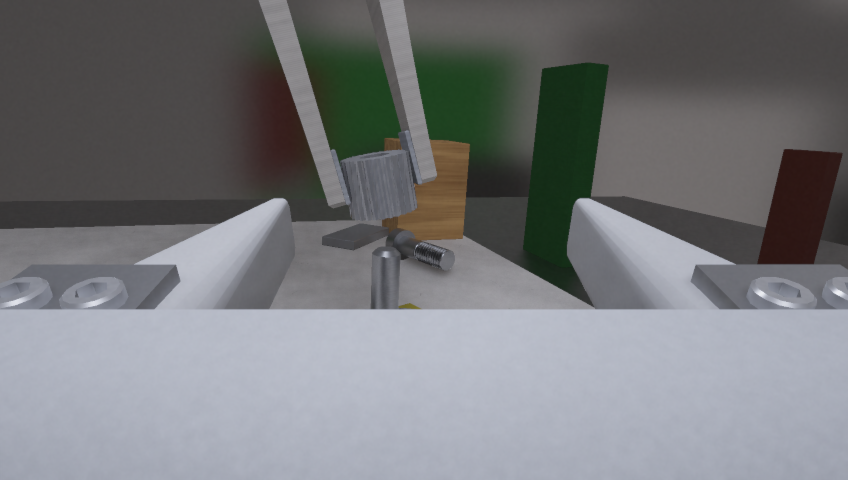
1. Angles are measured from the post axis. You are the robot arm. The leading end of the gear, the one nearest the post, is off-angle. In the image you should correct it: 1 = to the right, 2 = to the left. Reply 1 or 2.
2
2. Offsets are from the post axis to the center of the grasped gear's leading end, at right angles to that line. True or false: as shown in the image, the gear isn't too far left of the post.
False
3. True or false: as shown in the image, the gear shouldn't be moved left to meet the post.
True
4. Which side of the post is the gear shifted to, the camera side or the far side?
The far side, 5 mm.
